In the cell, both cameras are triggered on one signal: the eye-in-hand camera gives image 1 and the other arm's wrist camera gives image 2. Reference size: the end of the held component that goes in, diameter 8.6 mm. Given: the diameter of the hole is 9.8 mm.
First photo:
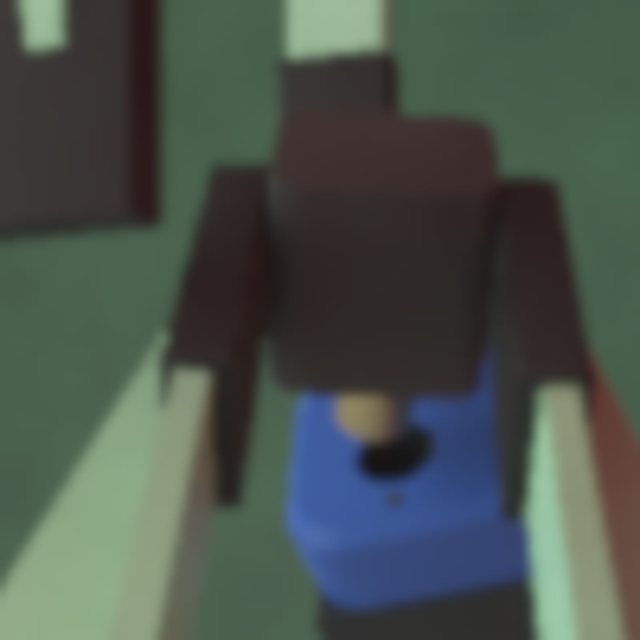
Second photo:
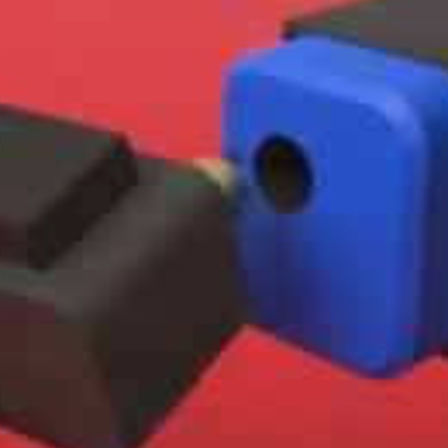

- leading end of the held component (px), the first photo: (374, 418)
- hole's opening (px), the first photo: (395, 452)
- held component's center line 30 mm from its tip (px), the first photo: (385, 175)
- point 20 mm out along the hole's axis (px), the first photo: (340, 322)
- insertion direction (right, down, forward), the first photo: [0.25, 0.80, 0.55]
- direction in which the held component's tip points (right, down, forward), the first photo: [-0.08, 0.89, 0.46]
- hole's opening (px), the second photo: (282, 174)
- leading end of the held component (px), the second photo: (223, 186)
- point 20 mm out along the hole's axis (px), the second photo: (161, 221)
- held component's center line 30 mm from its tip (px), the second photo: (57, 355)
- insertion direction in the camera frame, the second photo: [0.66, -0.22, 0.72]
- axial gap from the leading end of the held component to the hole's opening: 8 mm
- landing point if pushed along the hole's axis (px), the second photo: (268, 169)
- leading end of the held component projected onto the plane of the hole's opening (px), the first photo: (395, 466)
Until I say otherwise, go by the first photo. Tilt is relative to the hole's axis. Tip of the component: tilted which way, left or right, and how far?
20° to the left
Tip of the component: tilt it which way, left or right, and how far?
20° to the right
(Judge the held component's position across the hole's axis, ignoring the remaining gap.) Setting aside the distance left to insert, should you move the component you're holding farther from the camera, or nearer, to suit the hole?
Farther
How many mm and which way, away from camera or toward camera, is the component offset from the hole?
2 mm toward the camera.
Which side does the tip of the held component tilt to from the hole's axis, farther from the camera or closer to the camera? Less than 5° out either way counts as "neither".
neither
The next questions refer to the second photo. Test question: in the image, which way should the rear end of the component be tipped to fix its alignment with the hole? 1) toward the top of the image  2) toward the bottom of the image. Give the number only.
1
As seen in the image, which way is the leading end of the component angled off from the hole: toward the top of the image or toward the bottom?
top
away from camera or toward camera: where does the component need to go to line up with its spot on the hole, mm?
toward camera, 2 mm
